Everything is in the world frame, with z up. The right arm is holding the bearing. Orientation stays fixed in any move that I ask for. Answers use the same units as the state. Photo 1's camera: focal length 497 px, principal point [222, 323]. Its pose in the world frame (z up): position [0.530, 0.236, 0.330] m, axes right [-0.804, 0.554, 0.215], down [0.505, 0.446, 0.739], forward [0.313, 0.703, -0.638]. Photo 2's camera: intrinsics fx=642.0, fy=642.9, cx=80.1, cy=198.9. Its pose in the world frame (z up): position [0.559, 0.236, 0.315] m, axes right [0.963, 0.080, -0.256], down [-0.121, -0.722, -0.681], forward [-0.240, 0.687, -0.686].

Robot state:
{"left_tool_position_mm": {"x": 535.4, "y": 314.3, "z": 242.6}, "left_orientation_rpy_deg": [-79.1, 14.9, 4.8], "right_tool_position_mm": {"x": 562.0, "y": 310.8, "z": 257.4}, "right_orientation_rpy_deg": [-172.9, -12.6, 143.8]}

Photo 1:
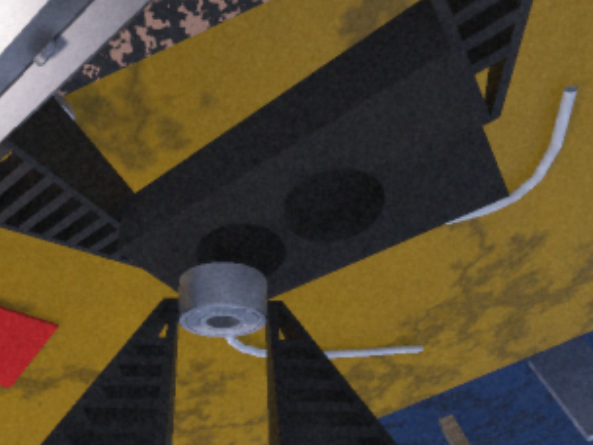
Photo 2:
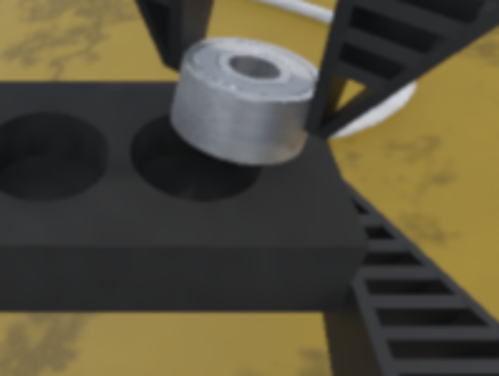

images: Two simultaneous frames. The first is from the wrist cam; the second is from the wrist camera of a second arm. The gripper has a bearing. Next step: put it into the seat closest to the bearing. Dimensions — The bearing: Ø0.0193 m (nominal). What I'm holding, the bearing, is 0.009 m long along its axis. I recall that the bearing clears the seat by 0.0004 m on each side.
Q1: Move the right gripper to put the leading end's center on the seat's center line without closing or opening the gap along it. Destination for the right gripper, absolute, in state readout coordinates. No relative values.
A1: {"x": 557.0, "y": 310.4, "z": 258.7}
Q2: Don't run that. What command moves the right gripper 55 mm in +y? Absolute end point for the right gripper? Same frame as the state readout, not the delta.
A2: {"x": 562.0, "y": 365.8, "z": 257.4}
